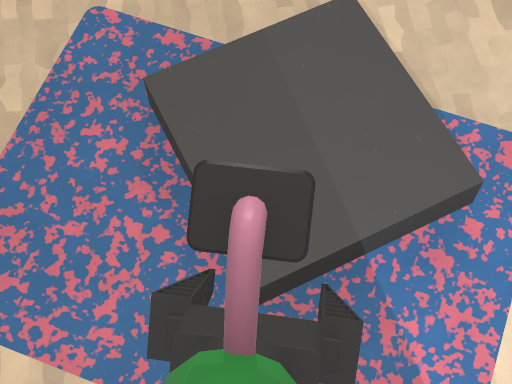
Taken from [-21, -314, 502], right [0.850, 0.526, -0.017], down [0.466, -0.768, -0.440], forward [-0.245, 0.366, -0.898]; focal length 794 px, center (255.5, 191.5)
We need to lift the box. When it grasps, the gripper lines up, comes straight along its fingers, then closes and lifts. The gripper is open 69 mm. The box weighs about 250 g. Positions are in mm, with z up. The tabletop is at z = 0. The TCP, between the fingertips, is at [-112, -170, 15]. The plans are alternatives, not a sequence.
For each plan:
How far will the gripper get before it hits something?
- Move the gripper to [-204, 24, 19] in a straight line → About 13 mm
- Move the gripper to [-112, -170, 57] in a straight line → All the way
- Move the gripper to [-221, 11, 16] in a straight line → About 13 mm
